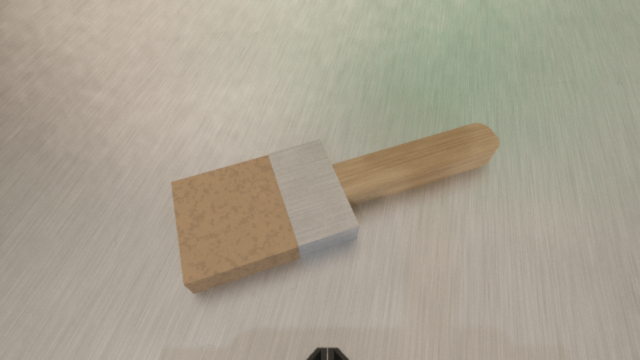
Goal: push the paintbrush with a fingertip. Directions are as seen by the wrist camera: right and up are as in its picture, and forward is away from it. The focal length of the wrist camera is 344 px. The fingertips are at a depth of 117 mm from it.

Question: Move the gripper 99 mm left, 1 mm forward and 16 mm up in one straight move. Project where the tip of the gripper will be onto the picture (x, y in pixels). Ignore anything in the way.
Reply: (38, 306)

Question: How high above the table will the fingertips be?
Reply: 19 mm

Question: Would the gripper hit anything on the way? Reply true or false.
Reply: false
